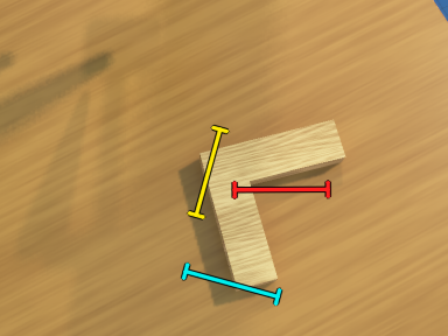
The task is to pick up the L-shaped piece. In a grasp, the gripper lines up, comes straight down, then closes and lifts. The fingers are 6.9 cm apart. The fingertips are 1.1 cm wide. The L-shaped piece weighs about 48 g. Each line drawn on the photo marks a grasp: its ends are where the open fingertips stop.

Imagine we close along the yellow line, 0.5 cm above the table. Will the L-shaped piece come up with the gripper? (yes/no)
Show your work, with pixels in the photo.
Open fingertips: (196, 215) and (220, 129)
Way in: clear.
The fingers overlap it by 1.0 cm from their tips.
They meet a corner or a slope.
That's too steep for friction to hold.
Answer: no
